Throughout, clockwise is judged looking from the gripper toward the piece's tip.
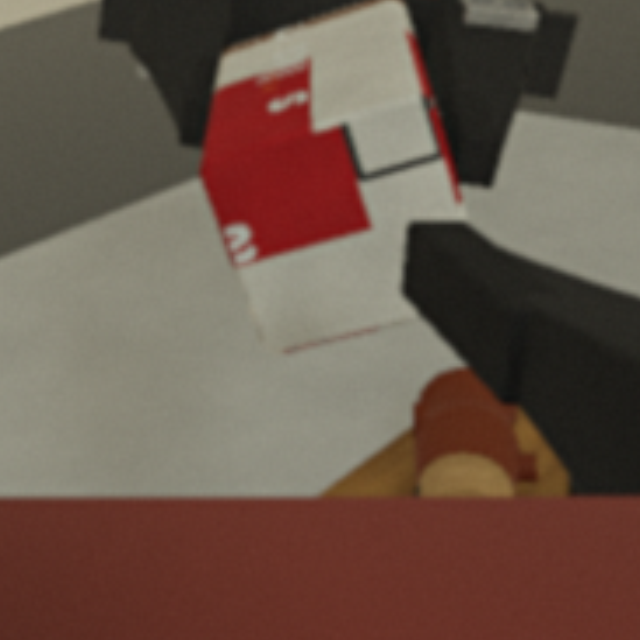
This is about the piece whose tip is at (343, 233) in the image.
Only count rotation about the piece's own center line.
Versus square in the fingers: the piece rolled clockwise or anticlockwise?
clockwise
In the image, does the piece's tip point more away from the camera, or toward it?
toward
